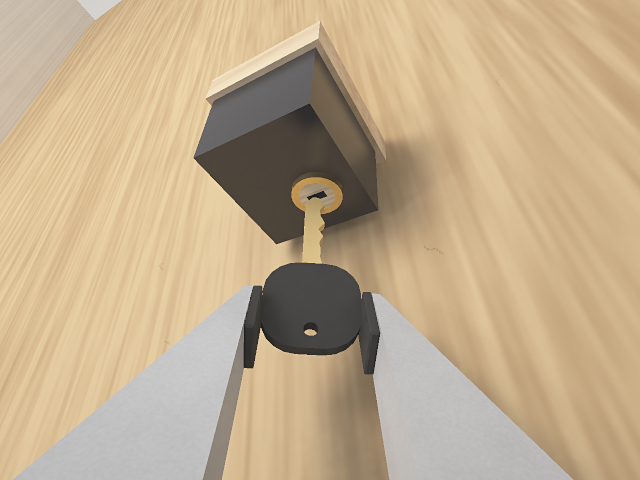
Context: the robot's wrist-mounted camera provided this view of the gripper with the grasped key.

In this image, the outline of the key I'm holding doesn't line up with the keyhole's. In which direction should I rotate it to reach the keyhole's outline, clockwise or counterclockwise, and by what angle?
Counterclockwise, 33°.

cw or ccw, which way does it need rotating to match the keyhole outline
ccw
